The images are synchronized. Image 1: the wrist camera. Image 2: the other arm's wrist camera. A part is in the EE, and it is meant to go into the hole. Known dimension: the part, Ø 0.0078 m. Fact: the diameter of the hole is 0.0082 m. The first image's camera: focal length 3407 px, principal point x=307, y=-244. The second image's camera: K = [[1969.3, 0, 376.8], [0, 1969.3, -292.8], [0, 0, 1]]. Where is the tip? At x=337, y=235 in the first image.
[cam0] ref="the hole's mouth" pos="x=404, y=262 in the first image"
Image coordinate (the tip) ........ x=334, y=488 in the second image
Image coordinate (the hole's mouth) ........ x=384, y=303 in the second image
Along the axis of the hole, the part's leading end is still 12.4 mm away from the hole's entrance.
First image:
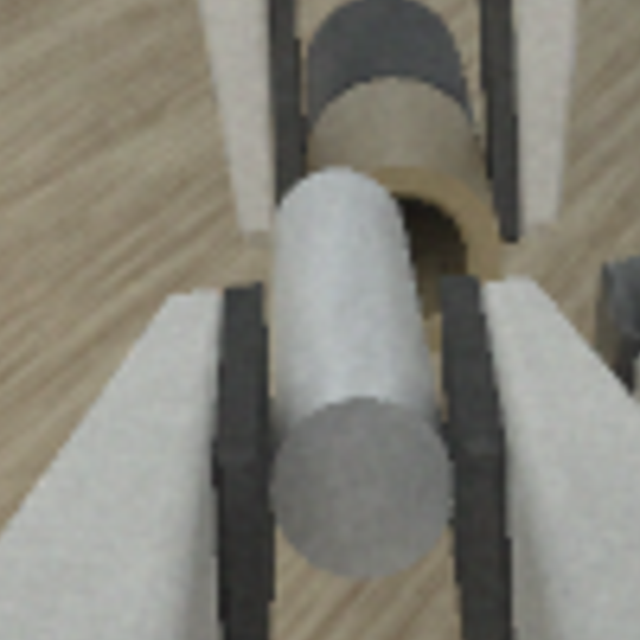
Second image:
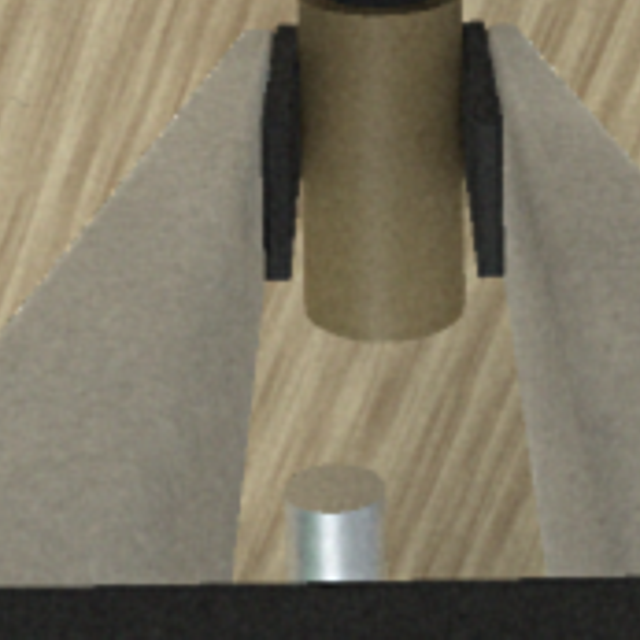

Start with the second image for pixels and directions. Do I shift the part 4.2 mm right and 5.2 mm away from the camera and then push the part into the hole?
Not yet. Swing the part's back end 4° away from the camera, pivoting on its tip. Then make that move, and guide it straight in.
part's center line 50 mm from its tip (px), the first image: x=357, y=442
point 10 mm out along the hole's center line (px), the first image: x=409, y=307
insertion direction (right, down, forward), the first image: [0.00, -0.12, 0.99]
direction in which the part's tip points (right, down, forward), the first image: [-0.01, -0.05, 1.00]
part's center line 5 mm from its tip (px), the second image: x=336, y=550
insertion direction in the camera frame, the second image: [-0.02, -0.99, -0.17]
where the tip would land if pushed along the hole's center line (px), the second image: x=331, y=337
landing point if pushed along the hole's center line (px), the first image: x=335, y=183
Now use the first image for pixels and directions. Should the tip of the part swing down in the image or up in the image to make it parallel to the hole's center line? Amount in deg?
up, 4°
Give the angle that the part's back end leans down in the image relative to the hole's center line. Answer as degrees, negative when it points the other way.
-4
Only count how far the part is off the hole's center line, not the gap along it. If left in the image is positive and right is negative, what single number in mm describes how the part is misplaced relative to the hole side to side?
+4.3 mm
